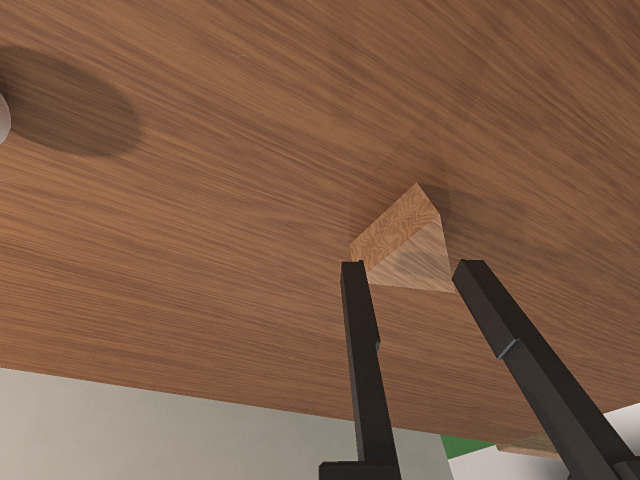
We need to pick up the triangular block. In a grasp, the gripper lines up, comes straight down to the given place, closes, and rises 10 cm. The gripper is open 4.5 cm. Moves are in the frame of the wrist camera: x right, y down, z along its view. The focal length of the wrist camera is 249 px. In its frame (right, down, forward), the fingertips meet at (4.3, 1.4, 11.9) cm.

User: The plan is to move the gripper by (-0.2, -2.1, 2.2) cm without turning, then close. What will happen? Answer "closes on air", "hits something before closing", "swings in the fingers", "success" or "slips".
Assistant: hits something before closing

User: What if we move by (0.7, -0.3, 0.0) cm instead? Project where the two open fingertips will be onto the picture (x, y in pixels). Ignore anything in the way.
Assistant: (375, 264) and (468, 263)

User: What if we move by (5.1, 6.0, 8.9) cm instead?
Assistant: (404, 328) and (457, 327)

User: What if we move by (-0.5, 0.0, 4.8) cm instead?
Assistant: (341, 261) and (408, 260)
